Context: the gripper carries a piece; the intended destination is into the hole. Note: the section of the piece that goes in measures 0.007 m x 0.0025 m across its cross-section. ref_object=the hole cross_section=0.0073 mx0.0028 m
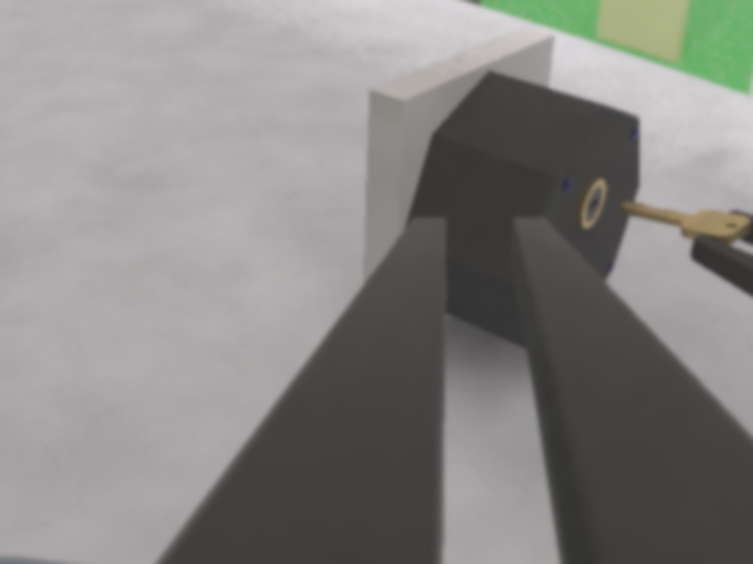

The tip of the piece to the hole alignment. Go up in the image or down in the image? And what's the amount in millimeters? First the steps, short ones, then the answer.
Tip at (623, 206), hole at (593, 204)
Gap along the axis ≈ 10.7 mm
Pushed straight in, it lands at (595, 196)
Its miss has a component of 7.5 px up in the image
Scale that way ≈ 2.92 px/mm
Offset = 7.5 / 2.92 = 2.6 mm
Answer: 2.6 mm down
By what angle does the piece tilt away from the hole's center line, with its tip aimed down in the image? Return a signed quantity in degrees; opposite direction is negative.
5
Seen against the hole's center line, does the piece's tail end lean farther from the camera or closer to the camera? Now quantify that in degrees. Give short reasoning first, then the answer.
If it were straight, the piece would be seen about 73° from end-on
It's seen about 58° from end-on
Its tail end leans 73 - 58 = 15° closer to the camera, so its tip points farther from the camera
Answer: 15° closer
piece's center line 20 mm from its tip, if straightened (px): (677, 225)
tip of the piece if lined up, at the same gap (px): (621, 213)
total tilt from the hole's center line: 16°
